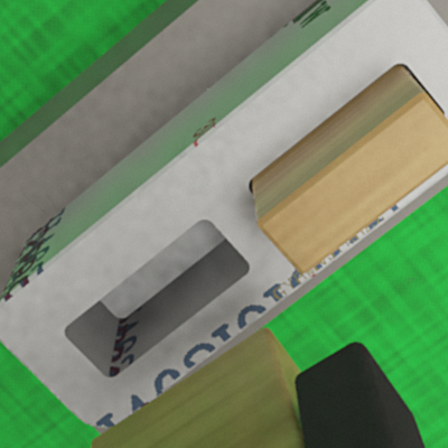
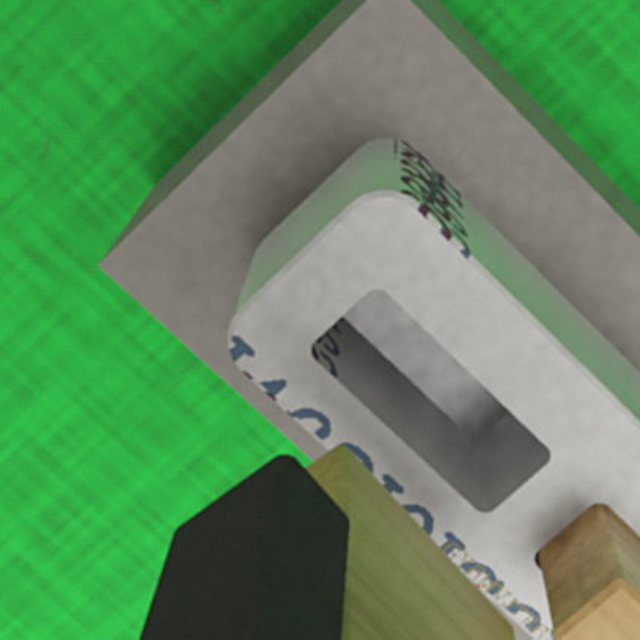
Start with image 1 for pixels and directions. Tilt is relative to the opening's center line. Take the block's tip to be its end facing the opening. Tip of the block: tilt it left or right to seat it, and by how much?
Right by 4.1°
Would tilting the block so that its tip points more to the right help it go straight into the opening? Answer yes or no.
yes
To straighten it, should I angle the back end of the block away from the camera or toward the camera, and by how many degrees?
Away from the camera, 2.8 degrees
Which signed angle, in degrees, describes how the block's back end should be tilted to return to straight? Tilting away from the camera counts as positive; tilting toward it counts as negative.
+2.8°
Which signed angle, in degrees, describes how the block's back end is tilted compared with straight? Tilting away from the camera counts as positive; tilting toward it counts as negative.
-2.8°
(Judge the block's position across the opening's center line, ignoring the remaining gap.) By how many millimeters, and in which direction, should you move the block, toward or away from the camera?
5 mm toward the camera
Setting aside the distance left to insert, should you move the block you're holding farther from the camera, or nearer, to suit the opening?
Nearer
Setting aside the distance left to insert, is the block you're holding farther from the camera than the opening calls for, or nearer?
Farther
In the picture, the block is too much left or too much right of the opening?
Too much right
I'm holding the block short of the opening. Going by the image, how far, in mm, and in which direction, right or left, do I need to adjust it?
8 mm, left
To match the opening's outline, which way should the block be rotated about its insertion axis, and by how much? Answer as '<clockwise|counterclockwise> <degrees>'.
counterclockwise 6.4
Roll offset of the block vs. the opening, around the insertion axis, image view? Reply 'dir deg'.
cw 6.4
